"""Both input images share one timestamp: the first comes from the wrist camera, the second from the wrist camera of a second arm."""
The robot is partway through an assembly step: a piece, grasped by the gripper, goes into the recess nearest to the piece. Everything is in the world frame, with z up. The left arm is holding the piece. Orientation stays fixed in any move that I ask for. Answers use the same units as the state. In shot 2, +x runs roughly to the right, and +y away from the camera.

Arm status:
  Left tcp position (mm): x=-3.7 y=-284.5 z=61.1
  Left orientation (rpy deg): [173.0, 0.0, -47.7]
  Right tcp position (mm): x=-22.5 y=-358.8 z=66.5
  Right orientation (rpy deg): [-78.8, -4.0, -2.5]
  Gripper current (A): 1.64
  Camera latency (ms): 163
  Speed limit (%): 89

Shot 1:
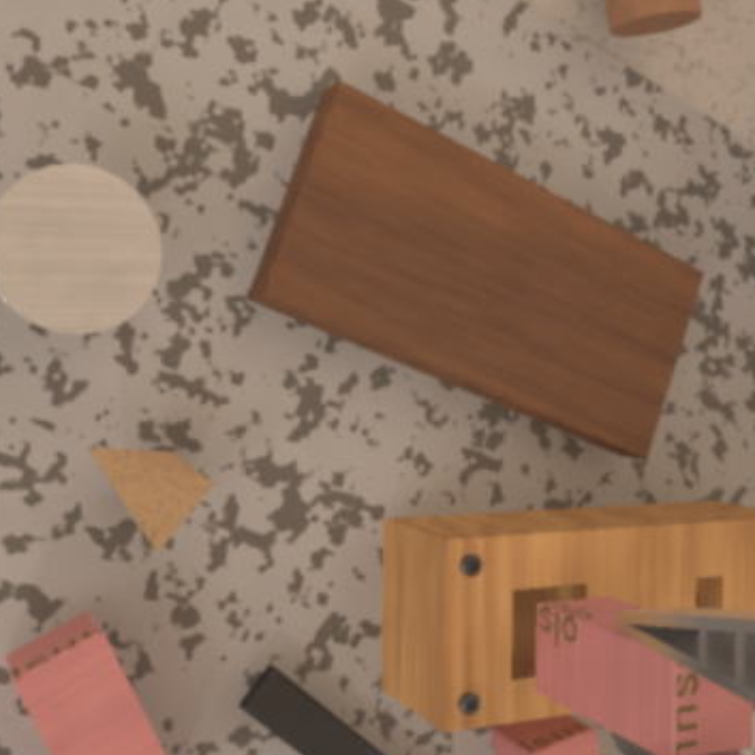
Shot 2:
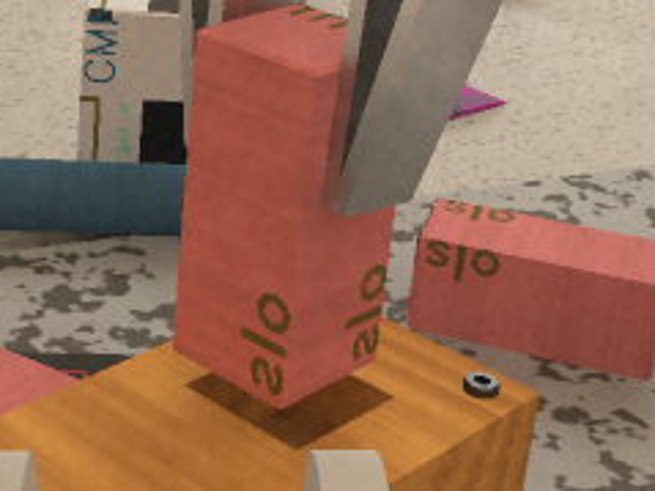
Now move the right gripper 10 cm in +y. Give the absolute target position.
x=-22.5 y=-258.8 z=66.5
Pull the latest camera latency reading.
163 ms
